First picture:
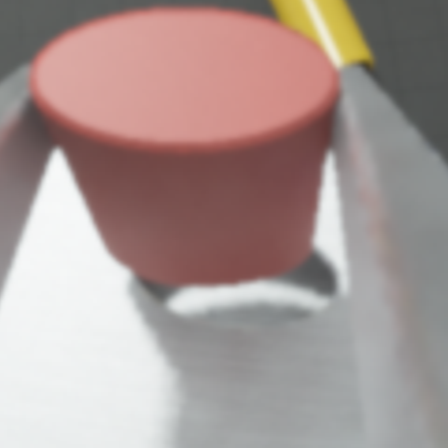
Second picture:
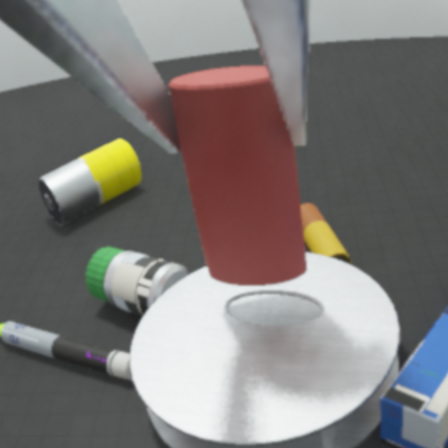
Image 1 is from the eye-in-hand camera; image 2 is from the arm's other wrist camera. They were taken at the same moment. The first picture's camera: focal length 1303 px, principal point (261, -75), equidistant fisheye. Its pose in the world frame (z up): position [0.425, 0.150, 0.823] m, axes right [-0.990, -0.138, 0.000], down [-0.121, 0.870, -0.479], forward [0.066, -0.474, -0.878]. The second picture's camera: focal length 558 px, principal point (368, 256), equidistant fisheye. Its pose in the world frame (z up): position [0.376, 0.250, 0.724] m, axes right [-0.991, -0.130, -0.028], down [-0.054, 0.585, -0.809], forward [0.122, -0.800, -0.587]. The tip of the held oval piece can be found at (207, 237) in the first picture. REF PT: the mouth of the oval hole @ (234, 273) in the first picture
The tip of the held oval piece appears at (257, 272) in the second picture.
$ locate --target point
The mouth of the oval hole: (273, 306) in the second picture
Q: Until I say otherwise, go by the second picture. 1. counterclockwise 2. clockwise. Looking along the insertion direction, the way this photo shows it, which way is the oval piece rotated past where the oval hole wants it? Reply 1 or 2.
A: 1

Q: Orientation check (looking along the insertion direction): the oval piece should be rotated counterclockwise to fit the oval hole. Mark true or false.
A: False

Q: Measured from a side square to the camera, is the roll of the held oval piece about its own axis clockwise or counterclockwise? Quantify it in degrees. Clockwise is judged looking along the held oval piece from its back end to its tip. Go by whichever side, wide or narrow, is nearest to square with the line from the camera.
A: clockwise, 15 degrees

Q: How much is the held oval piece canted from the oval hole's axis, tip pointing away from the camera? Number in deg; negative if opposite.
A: 0

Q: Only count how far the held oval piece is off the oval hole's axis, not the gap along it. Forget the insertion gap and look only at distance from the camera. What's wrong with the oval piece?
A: Too far from the camera.

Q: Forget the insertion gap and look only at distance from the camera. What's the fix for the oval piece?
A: Move it toward the camera.

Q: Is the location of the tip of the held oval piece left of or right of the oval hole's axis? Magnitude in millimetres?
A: left, 4 mm

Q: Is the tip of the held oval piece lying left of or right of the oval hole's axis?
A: left
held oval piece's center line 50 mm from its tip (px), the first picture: (193, 146)
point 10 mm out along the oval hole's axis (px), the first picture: (233, 260)
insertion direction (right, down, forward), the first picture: [0.00, 0.48, 0.88]
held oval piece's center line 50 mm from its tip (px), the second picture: (237, 152)
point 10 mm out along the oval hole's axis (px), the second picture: (269, 287)
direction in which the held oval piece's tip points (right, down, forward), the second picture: [0.03, 0.81, 0.59]
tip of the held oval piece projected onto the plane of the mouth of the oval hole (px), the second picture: (263, 302)
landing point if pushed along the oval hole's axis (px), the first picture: (210, 257)

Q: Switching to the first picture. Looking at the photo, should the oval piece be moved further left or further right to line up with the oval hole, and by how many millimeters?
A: Further right, 4 mm

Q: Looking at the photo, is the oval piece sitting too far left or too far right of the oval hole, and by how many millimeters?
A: Too far left, 4 mm

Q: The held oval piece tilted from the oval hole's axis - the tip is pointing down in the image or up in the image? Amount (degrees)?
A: 0 degrees
